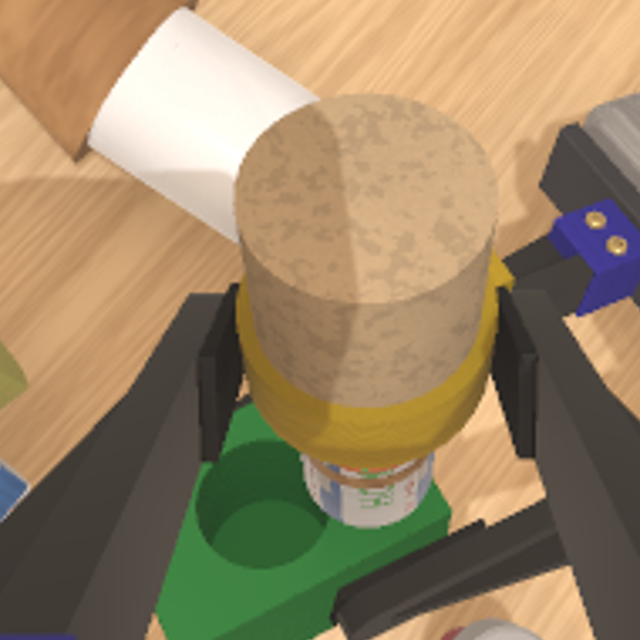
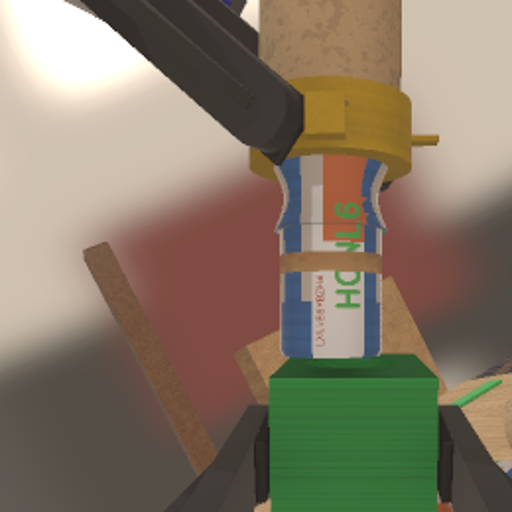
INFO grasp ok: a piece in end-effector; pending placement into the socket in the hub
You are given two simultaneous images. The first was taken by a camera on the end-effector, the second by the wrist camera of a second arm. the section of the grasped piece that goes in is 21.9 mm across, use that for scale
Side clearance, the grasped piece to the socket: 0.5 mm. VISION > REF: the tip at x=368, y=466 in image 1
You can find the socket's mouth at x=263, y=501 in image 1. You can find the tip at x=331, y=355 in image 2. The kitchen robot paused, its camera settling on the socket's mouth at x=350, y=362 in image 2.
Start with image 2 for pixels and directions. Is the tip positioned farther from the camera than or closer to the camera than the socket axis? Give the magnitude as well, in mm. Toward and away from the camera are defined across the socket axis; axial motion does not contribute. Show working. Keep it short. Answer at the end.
Image 2: tip at x=331, y=355, socket at x=350, y=362
Image 1: tip at x=368, y=466, socket at x=263, y=501
Let g be the gap along the axis, d the offset away from image 2's camera, and s the offset to the right in image 2
s ≈ -4.4 mm
In image 2 it looks 1.6 mm out along the axis: 0.99 g + 0.11 d = 1.6
In image 1 it looks 18.1 mm across the axis (right is positive): -0.94 d - 0.35 s = 18.1
Solving: g = 3.6 mm, d = -17.6 mm
So: 17.6 mm closer
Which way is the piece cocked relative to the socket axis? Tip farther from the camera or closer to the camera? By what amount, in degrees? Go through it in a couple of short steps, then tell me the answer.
Tip at x=331, y=355
50 mm back along its center line: x=330, y=119
If it were straight, that would be at x=330, y=116
The difference has a component of 2.8 px farther from the camera
At about 1.35 px/mm, that's 2.8 / 1.35 = 2.1 mm
Its back end leans asin(2.1 / 50) = 2° that way, so its tip points closer to the camera
So: 2 degrees closer
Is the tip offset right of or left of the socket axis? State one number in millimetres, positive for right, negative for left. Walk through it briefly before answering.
Tip at x=331, y=355, socket at x=350, y=362
Gap along the axis ≈ 3.6 mm
Pushed straight in, it lands at x=331, y=371
Its miss has a component of 19.1 px left
Scale that way ≈ 4.32 px/mm
Offset = 19.1 / 4.32 = 4.4 mm
So: -4.4
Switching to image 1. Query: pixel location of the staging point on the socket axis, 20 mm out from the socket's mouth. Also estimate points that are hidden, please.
x=258, y=450
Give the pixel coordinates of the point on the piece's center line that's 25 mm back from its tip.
x=367, y=399
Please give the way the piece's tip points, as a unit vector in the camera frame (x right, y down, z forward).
[0.00, 0.60, 0.80]
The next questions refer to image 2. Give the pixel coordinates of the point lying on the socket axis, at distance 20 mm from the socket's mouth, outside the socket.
x=350, y=280
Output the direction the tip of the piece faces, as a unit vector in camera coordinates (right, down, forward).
[0.00, 1.00, 0.06]
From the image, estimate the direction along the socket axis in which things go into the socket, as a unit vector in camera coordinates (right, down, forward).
[0.00, 1.00, 0.10]
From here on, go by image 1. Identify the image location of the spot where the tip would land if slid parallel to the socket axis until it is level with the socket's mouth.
x=367, y=475
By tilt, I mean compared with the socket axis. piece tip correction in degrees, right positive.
-2
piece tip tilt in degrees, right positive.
2
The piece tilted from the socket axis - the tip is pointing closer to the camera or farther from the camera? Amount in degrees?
1 degree farther
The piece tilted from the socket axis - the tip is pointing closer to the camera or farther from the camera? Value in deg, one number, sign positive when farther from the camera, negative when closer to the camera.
+1
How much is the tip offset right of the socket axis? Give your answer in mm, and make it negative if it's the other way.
+17.7
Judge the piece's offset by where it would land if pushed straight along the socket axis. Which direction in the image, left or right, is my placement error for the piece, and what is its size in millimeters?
Right, 17.7 mm
